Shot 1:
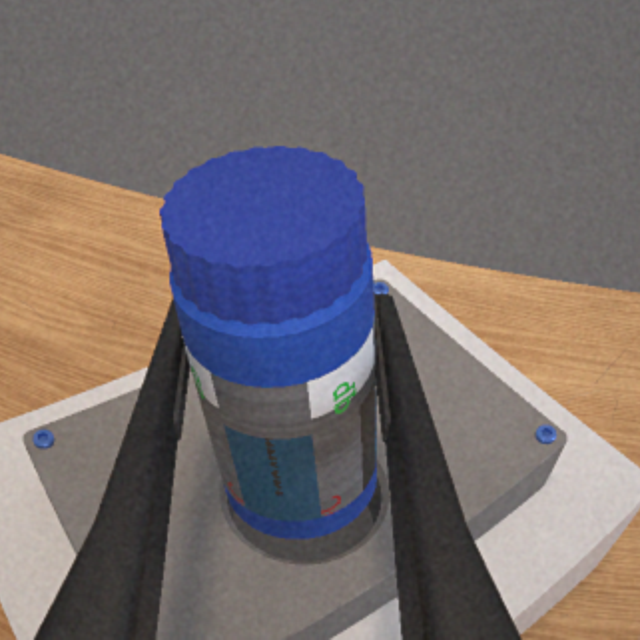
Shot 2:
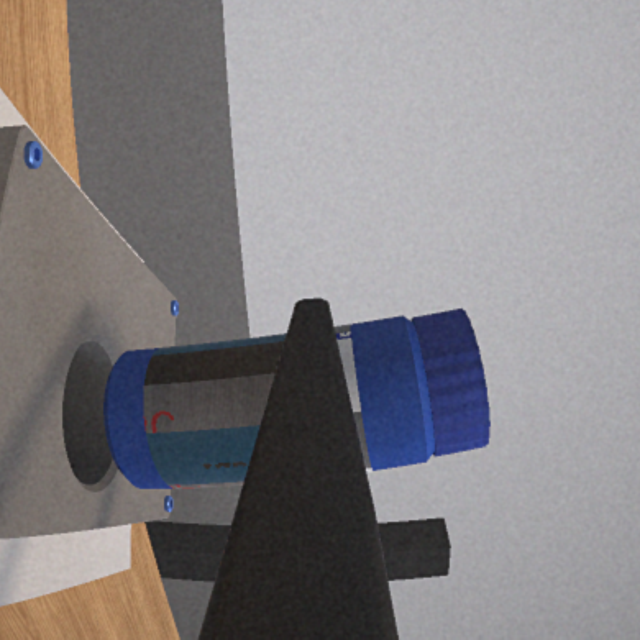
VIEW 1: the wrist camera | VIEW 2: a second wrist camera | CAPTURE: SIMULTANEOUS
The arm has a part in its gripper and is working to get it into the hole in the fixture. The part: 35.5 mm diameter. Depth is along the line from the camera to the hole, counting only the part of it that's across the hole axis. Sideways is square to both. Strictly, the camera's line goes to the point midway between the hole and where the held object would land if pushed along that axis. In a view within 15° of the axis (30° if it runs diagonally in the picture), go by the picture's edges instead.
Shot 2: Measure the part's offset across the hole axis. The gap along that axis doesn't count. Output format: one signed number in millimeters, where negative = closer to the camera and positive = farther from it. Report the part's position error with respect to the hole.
-2.4
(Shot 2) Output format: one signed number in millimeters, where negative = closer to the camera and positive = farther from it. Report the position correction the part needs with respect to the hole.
2.4
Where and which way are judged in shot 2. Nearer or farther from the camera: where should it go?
farther
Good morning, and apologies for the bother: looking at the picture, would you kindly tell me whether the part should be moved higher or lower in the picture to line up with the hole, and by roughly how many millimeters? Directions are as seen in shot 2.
Higher, by 1.1 mm
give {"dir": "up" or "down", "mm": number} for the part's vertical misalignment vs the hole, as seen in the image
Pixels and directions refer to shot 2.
{"dir": "down", "mm": 1.1}
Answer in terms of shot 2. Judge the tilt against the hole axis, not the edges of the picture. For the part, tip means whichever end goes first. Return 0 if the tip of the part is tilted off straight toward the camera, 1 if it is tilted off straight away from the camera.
1
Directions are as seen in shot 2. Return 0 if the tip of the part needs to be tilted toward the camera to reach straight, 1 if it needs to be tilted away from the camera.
0
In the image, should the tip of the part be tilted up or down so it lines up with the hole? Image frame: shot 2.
up
